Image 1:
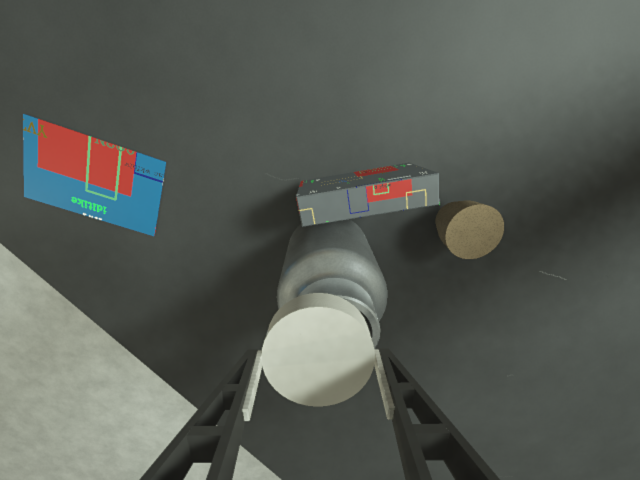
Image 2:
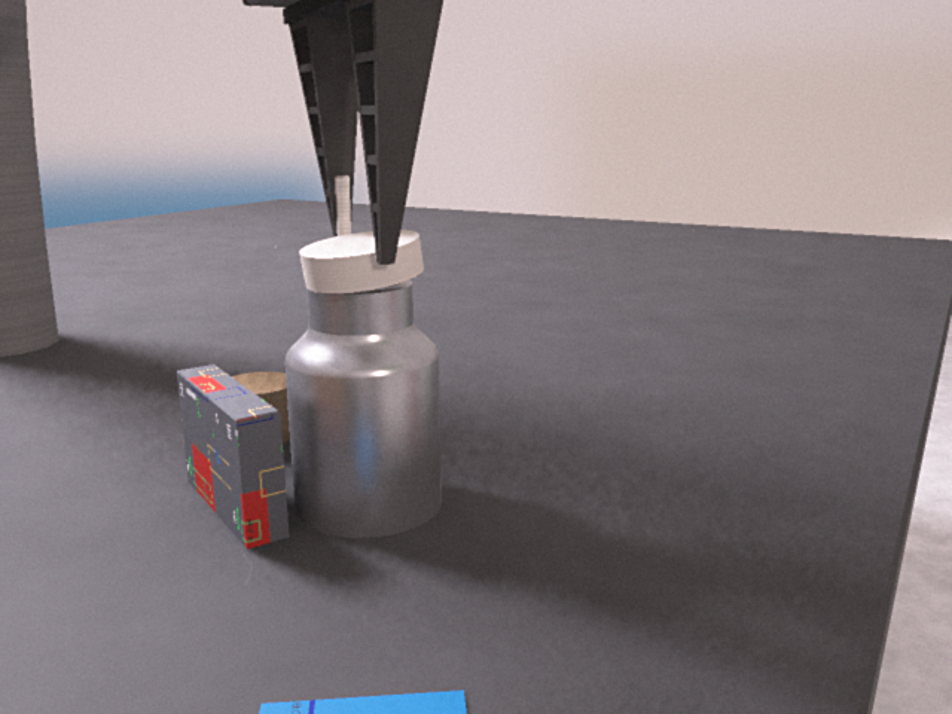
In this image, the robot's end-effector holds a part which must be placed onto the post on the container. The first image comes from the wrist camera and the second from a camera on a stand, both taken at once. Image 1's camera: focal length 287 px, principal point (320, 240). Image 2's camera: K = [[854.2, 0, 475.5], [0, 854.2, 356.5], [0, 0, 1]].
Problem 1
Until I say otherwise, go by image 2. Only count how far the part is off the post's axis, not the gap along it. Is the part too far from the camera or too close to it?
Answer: Too close to the camera, by 7 mm.
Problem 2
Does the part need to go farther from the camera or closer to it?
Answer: Farther from the camera, by 7 mm.
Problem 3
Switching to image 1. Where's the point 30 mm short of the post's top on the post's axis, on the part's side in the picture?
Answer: (340, 394)
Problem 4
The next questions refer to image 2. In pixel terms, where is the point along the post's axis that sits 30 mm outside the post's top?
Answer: (356, 200)
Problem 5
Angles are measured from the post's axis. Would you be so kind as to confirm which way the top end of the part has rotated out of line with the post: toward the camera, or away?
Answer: Toward
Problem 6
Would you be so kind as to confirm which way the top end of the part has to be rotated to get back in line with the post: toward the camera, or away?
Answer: Away
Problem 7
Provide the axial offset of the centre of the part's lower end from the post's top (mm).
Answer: 3 mm
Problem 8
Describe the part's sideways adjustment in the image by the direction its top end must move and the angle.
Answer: Right, 7°
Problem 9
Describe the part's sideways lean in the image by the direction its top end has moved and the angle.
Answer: Left, 7°
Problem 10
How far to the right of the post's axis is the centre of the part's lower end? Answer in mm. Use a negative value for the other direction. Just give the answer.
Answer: +2
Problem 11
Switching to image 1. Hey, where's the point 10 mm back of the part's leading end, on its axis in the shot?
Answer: (318, 354)
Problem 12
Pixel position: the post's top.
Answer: (335, 335)
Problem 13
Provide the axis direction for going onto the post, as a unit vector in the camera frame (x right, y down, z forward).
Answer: [-0.01, -0.36, 0.93]
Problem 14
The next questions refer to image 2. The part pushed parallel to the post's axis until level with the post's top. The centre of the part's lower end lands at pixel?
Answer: (365, 285)
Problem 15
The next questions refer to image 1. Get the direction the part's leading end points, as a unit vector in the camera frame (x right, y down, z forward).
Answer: [-0.01, -0.23, 0.97]
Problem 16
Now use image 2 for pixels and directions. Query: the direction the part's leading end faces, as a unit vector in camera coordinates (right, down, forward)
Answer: [0.12, 0.94, 0.33]
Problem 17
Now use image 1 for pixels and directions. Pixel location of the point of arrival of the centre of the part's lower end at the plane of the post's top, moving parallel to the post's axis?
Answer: (318, 335)
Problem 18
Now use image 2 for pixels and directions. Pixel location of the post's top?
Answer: (359, 281)
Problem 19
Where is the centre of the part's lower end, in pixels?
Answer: (365, 277)
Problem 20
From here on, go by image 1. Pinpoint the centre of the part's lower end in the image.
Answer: (318, 339)
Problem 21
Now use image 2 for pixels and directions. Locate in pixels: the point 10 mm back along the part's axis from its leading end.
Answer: (360, 250)
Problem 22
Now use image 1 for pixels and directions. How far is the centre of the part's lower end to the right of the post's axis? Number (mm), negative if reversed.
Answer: -7
